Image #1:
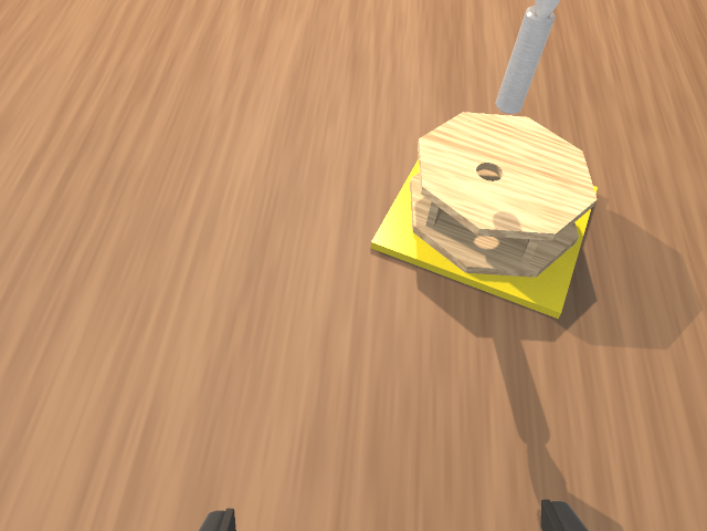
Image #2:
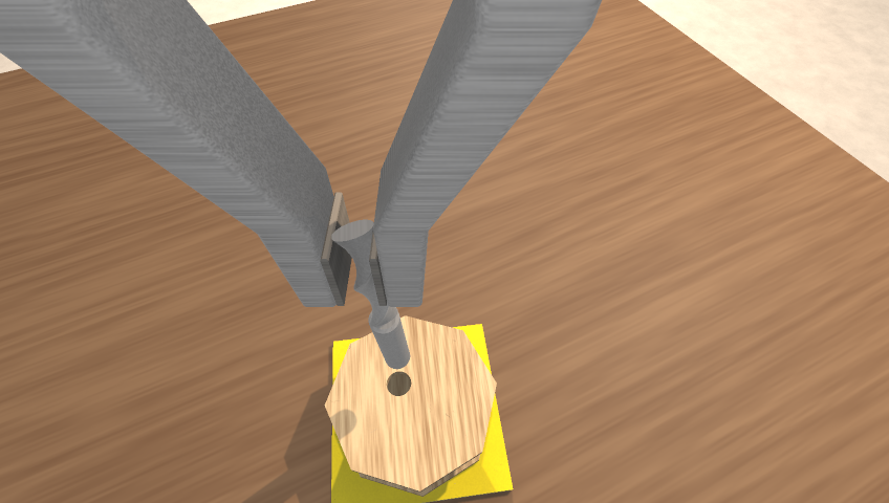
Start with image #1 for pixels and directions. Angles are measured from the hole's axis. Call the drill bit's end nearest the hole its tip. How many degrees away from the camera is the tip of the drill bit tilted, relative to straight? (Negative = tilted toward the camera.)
2°
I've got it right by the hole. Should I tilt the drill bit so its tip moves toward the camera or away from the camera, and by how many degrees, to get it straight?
Tip toward the camera, 2°
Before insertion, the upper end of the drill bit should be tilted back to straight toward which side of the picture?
Left
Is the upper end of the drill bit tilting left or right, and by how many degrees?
Right, 2 degrees
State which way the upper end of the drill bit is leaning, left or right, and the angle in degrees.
Right, 2 degrees
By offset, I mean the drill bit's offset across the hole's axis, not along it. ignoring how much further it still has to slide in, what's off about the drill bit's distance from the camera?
it's too far
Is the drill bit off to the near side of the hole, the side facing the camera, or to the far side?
far
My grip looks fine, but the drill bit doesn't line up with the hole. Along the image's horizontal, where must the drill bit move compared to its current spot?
To the right of it.
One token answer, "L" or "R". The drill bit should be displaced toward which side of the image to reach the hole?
R
